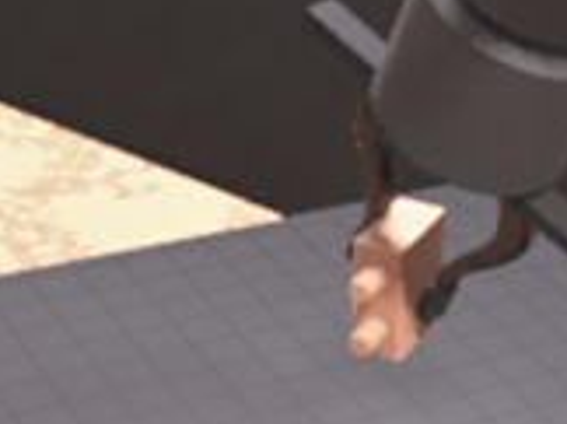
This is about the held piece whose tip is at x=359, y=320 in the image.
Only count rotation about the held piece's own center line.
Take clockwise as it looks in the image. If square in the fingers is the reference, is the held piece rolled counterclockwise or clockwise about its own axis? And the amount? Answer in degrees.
counterclockwise, 23 degrees
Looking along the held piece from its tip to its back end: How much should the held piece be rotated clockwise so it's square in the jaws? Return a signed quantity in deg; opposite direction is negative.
23
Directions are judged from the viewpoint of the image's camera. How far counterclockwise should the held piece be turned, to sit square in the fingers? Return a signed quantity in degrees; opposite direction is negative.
-23
